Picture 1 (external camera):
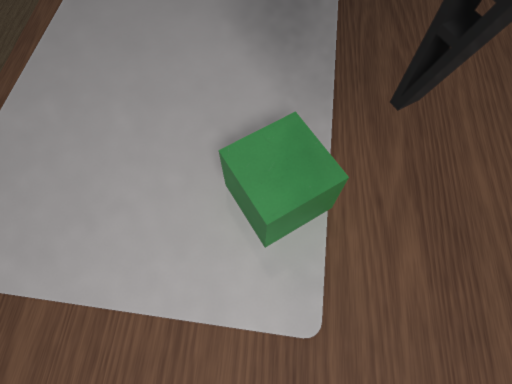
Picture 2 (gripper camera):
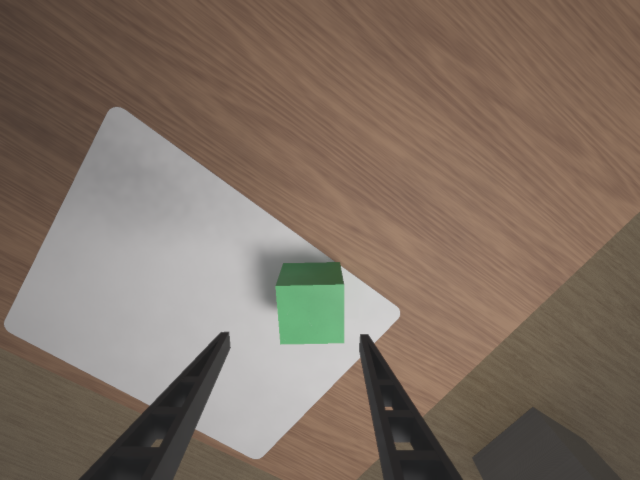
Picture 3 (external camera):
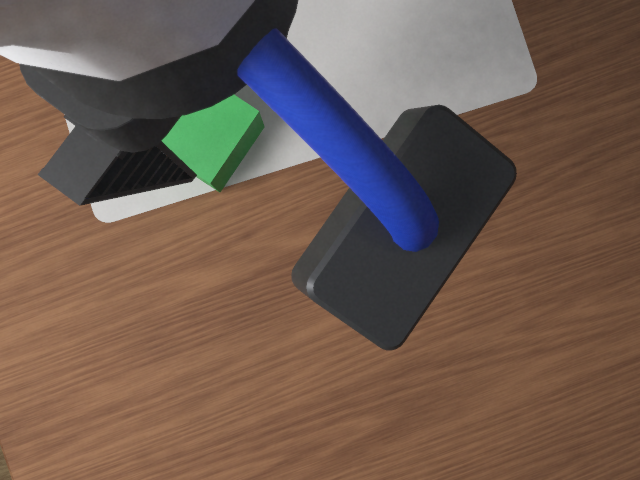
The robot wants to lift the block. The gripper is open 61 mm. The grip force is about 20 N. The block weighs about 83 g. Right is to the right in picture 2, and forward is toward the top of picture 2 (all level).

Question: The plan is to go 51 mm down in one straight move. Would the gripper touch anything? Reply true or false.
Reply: false
